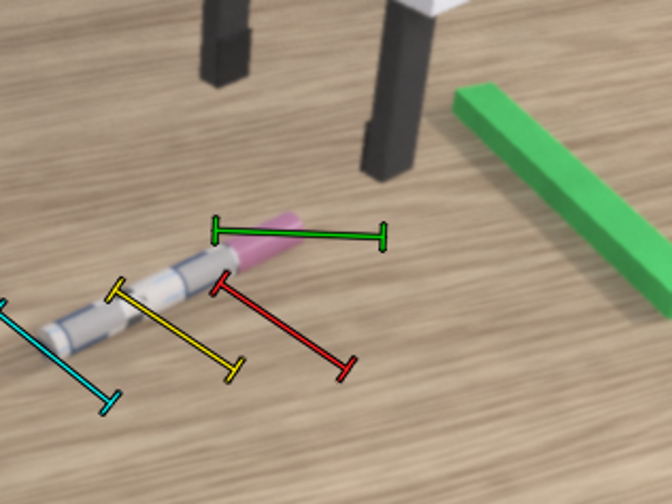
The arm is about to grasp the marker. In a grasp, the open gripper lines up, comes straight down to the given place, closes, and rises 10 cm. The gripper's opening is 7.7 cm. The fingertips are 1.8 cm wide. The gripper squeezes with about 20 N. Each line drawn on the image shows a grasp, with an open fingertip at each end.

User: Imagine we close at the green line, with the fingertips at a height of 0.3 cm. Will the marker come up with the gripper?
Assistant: No
